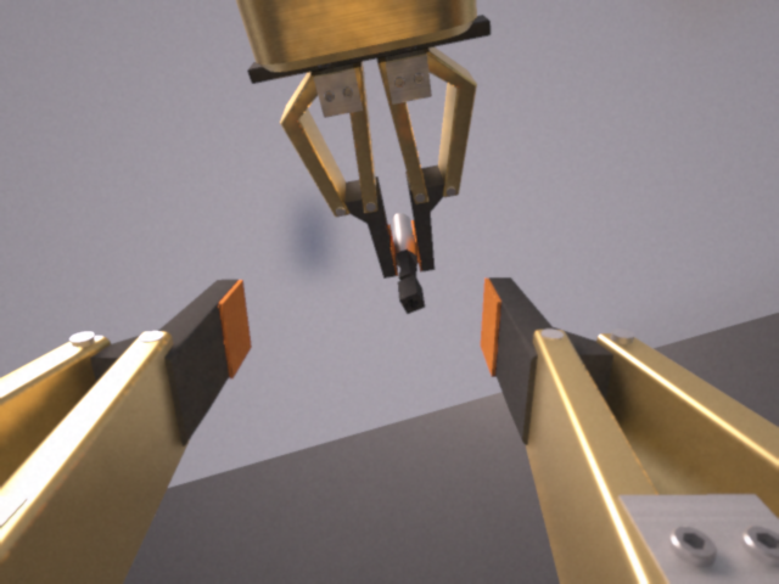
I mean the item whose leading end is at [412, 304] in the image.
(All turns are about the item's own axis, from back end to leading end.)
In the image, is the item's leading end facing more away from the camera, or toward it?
toward
